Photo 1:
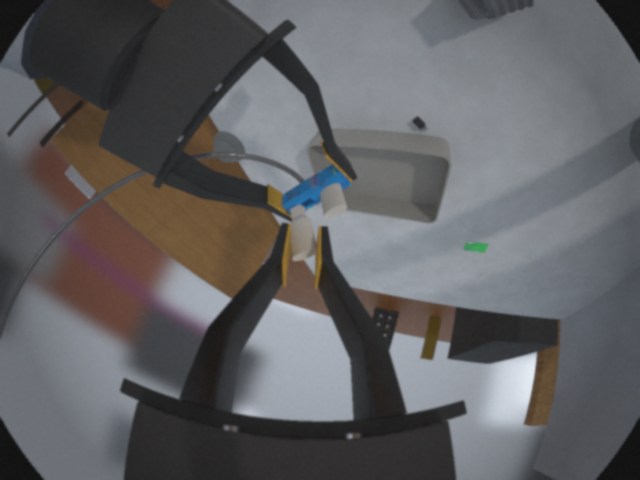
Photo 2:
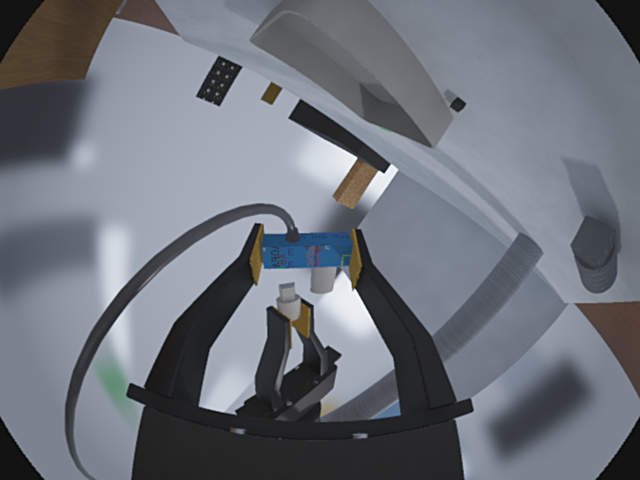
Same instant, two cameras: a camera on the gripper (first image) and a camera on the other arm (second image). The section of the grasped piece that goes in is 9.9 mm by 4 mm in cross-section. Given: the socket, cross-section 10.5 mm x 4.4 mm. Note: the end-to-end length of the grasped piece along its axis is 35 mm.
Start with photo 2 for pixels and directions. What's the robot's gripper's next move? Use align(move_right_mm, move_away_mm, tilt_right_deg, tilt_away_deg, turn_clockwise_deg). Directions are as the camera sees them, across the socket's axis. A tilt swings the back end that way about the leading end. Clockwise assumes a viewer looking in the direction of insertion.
align(3.5, 7.8, -1, -9, -9)
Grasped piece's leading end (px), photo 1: [296, 208]
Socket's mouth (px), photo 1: [307, 203]
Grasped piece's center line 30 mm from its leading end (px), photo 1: [303, 247]
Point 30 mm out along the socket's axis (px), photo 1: [310, 234]
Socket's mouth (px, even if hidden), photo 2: [292, 262]
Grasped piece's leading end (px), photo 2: [287, 285]
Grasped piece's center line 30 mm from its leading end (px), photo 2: [289, 312]
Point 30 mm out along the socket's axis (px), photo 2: [293, 299]
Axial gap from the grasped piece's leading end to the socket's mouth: 10.4 mm
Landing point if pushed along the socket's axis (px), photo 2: [286, 271]
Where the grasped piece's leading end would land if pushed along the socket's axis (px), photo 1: [296, 198]
